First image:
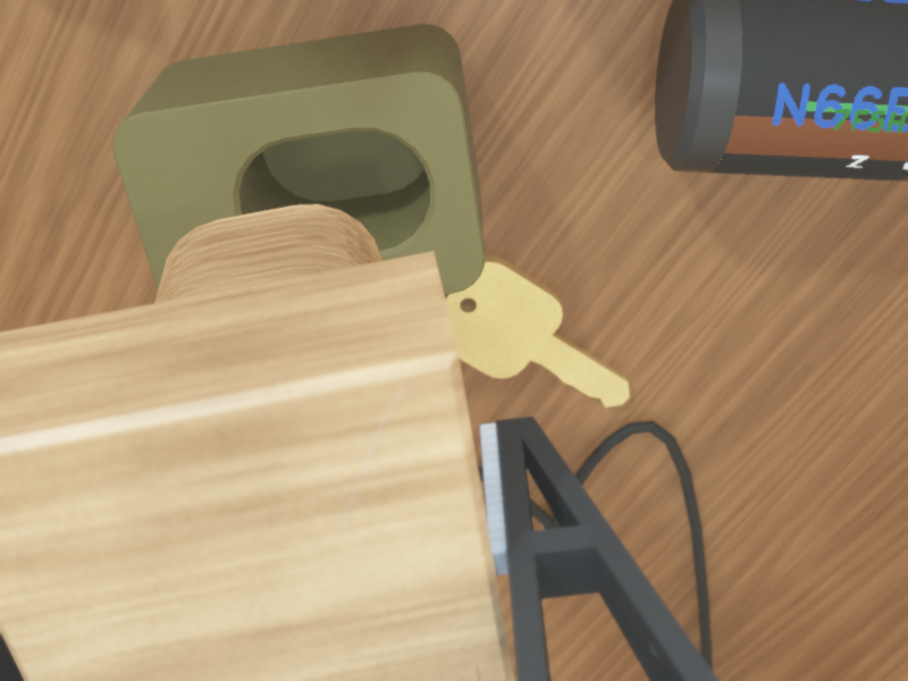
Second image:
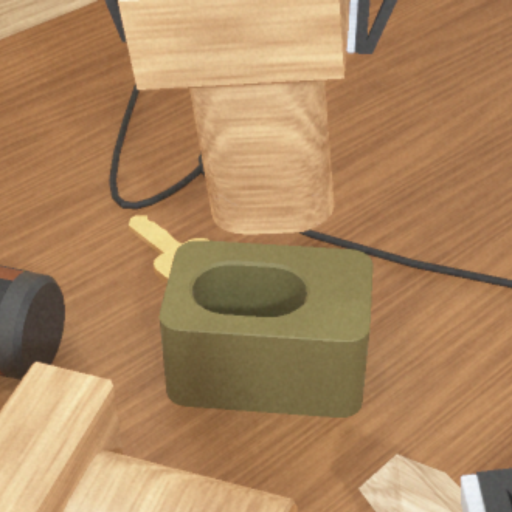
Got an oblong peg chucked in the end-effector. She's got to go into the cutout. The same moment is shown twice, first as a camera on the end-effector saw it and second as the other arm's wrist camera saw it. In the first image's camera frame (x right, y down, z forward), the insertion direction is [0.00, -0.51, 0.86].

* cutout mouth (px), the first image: [334, 199]
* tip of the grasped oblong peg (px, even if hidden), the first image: [274, 277]
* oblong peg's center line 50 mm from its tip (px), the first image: [263, 450]
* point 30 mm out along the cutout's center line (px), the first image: [317, 271]
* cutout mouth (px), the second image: [249, 288]
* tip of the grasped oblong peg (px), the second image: [273, 211]
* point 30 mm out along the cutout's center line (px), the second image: [248, 210]
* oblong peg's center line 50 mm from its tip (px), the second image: [253, 53]
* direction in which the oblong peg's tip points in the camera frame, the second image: [0.12, 0.69, 0.72]
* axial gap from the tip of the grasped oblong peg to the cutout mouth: 30.2 mm
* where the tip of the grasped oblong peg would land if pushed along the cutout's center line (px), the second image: [272, 289]
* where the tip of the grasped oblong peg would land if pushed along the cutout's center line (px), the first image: [296, 204]
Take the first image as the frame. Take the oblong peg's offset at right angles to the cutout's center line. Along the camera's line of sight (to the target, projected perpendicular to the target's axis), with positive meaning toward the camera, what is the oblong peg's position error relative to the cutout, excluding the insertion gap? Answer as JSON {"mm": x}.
{"mm": -3.2}
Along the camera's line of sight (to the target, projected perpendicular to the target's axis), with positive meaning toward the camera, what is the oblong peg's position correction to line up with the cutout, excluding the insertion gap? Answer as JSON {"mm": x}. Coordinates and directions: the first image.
{"mm": 3.2}
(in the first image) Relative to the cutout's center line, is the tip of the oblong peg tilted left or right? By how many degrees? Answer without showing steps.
left, 6°
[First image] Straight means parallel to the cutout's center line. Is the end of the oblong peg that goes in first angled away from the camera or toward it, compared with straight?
away
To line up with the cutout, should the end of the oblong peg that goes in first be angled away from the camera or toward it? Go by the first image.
toward
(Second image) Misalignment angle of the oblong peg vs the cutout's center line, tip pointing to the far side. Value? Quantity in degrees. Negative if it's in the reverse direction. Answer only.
-1
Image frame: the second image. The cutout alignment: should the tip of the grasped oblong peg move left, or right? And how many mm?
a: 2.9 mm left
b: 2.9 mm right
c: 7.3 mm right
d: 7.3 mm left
d
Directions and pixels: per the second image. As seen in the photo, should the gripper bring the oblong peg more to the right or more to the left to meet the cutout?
It should bring it more to the left.
